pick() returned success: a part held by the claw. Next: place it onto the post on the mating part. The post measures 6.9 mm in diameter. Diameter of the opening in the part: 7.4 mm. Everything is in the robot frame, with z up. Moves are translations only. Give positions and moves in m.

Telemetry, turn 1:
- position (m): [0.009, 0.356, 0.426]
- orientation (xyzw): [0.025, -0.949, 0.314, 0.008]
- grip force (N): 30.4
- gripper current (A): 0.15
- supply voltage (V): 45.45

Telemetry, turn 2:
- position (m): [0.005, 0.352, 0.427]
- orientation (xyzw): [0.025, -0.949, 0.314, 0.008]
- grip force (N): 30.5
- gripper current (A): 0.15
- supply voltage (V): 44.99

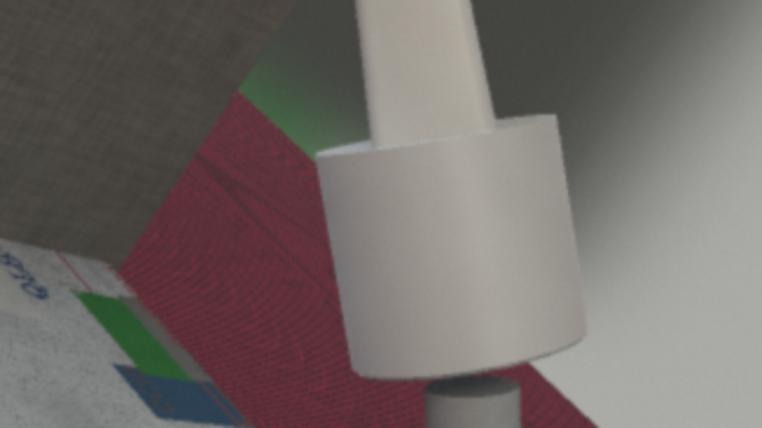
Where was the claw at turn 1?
[0.009, 0.356, 0.426]
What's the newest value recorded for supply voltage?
44.99 V
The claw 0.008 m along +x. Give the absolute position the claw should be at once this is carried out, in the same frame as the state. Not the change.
[0.013, 0.352, 0.427]
